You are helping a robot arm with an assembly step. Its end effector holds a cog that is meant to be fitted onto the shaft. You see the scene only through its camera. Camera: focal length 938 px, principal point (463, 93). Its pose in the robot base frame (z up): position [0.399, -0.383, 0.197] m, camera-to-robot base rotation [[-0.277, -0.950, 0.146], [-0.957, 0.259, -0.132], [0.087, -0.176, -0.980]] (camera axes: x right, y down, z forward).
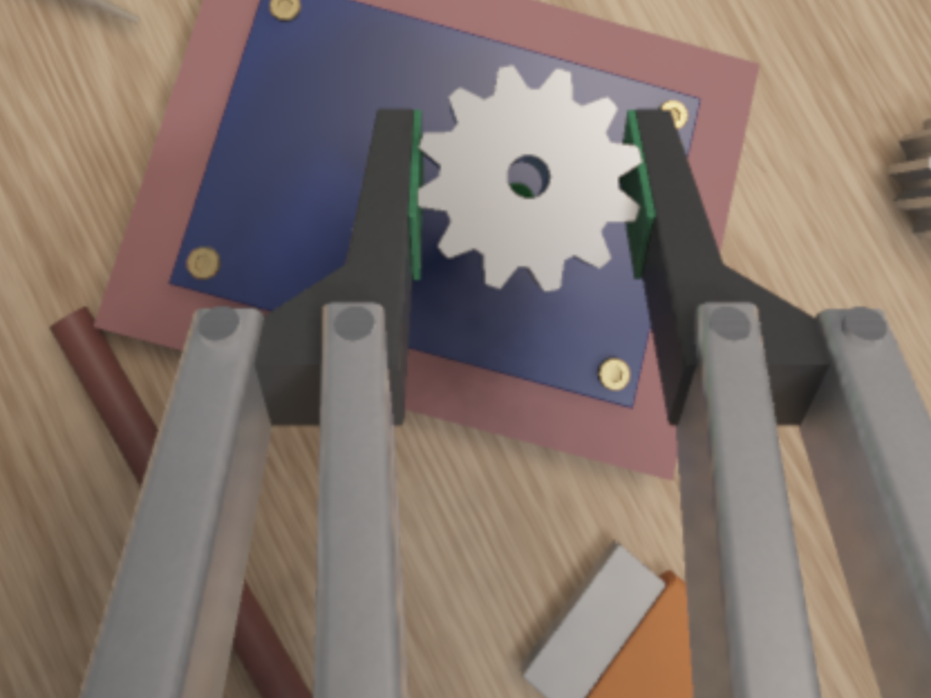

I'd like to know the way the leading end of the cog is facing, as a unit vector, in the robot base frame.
[0.01, -0.09, -1.00]
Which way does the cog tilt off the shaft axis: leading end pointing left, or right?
right
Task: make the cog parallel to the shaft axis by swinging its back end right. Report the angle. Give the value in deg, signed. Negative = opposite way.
5
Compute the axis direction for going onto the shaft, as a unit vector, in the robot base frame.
[0.00, 0.00, -1.00]
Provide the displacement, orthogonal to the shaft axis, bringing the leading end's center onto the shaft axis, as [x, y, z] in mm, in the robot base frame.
[-2.1, -0.1, 0.0]
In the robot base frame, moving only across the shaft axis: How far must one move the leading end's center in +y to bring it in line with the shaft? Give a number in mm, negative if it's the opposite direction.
-0.1
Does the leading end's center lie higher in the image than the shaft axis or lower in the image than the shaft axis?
higher
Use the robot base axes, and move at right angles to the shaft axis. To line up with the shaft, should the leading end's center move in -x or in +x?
-x
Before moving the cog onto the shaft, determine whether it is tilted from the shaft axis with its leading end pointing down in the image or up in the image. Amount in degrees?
up, 2°
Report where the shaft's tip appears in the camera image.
(517, 199)
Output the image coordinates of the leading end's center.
(521, 182)
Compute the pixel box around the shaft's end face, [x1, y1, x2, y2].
[502, 184, 532, 214]
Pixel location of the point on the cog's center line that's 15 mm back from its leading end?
(528, 177)
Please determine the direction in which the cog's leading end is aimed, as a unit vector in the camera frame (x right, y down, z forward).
[0.00, 0.14, 0.99]
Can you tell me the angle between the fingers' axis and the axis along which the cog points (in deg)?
51°
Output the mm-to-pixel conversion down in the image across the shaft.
6.3
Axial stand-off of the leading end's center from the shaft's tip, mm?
Can't tell exactly when looking along the axis: roughly 5 to 21 mm. A look from the side would settle it.
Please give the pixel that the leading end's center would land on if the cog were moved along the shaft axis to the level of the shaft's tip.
(513, 187)
